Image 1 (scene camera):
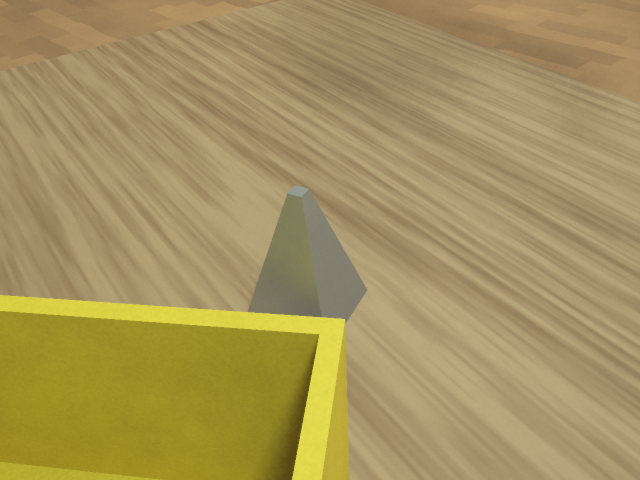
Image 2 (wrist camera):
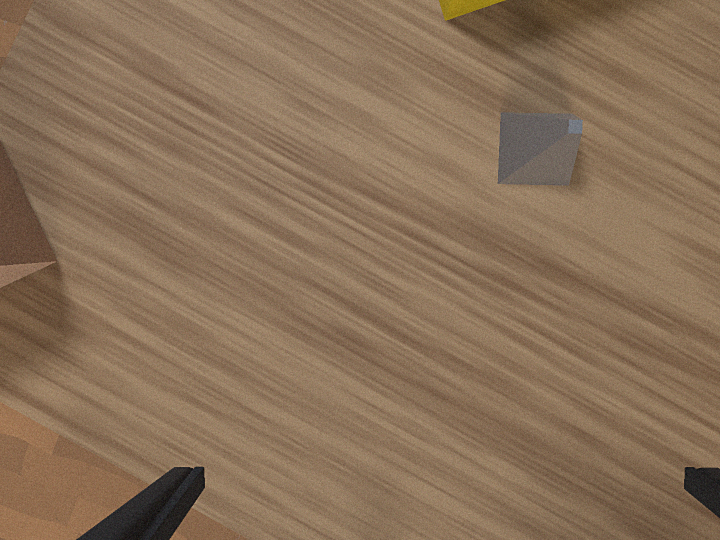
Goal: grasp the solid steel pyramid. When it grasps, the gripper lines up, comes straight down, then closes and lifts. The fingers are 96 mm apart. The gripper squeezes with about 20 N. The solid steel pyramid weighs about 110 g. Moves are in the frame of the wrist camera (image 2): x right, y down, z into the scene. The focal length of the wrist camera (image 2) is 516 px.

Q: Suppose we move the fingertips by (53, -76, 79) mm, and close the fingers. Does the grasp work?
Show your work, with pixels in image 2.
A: Open fingertips: (419, 176) and (692, 171)
Their height above the table: 27 mm
Way in: clear.
Between the pads: nothing. They close 4 mm to the side of it.
Answer: No.

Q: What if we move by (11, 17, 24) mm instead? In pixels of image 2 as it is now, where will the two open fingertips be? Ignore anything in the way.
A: (278, 507) and (668, 509)
